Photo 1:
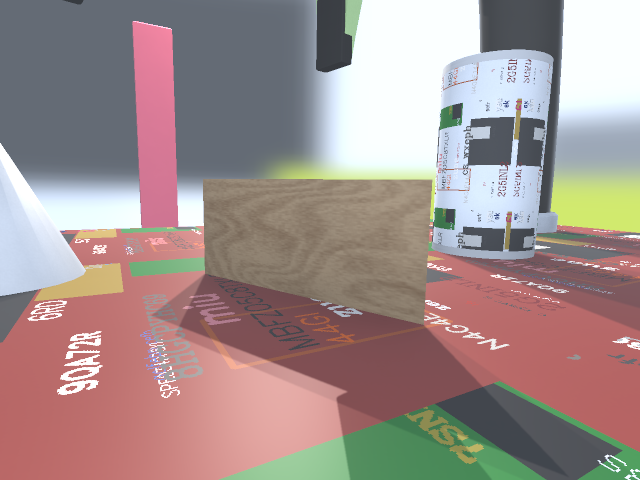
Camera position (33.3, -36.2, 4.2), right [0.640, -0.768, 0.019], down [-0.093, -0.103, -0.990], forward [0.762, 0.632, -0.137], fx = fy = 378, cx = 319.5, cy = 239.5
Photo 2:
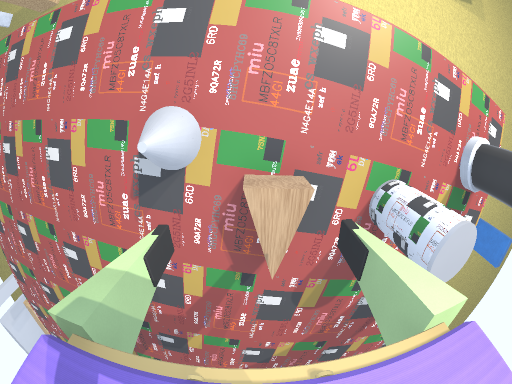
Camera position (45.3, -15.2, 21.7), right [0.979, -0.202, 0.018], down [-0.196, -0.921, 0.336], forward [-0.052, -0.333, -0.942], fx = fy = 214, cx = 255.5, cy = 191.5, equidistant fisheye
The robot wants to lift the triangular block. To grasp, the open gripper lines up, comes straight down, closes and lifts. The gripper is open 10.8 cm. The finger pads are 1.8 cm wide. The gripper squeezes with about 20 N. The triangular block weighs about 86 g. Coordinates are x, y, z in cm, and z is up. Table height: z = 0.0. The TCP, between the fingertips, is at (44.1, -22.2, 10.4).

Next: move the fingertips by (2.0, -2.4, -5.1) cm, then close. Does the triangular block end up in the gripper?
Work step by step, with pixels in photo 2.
Open fingertips: (221, 227) and (340, 222)
Their height above the table: 5.4 cm
Way in: clear.
Between the pads: nothing. They close 0.9 cm short of it.
Answer: No
